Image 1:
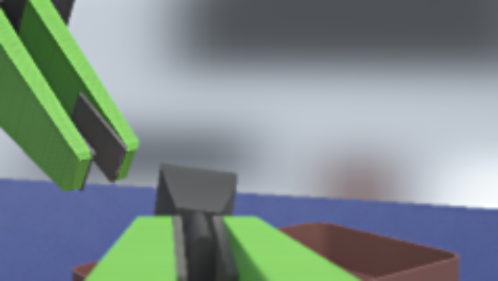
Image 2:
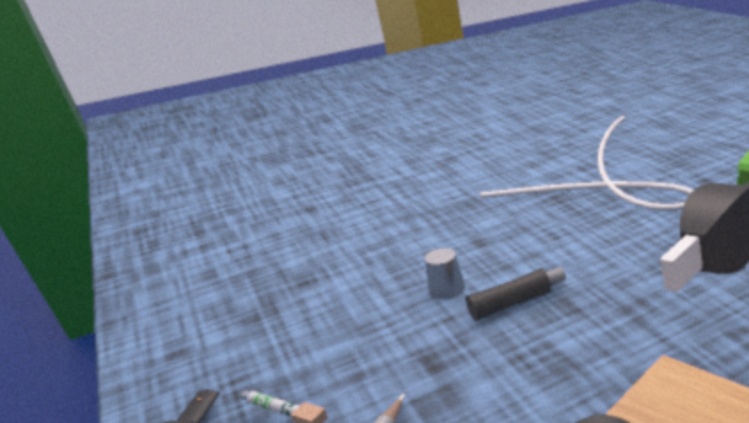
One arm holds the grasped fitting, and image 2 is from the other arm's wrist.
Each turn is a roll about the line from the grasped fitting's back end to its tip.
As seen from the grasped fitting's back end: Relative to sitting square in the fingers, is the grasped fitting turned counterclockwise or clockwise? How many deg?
Clockwise, 8°
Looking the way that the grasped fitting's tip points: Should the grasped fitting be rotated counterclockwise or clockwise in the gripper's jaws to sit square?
Counterclockwise
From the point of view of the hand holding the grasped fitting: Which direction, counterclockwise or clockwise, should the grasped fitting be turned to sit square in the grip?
Counterclockwise
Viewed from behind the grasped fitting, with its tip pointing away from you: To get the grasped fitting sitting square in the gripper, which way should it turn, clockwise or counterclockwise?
Counterclockwise
